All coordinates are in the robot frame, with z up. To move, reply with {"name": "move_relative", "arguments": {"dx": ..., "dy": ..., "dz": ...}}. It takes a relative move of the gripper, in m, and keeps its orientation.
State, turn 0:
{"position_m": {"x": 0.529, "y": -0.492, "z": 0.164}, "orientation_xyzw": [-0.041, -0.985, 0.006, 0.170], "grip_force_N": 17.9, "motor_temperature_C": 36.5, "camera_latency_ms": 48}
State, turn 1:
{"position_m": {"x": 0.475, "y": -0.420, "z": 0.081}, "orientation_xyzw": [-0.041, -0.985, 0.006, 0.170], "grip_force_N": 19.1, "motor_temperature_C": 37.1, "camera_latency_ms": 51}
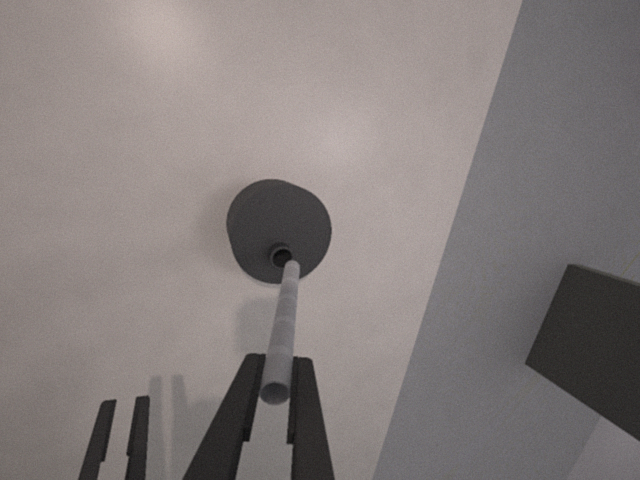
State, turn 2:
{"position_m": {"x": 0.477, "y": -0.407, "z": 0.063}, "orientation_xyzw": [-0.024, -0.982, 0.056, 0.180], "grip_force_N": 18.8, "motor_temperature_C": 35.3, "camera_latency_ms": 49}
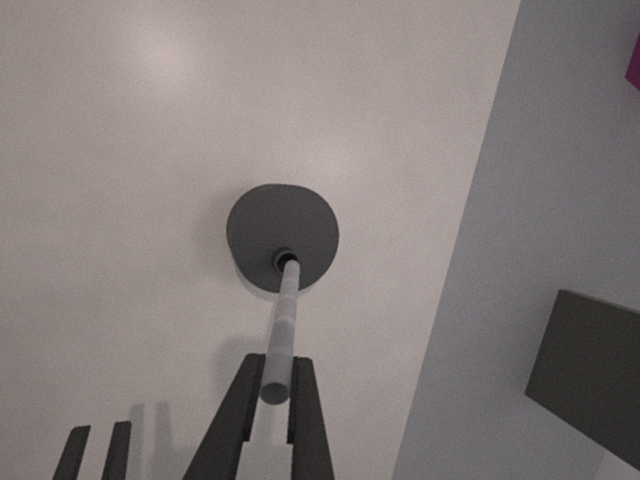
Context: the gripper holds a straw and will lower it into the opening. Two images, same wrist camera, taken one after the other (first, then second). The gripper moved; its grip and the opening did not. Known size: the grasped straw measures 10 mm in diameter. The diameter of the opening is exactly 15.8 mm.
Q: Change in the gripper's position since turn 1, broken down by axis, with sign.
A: {"x": 0.002, "y": 0.013, "z": -0.018}
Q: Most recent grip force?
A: 18.8 N
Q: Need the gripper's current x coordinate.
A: 0.477 m
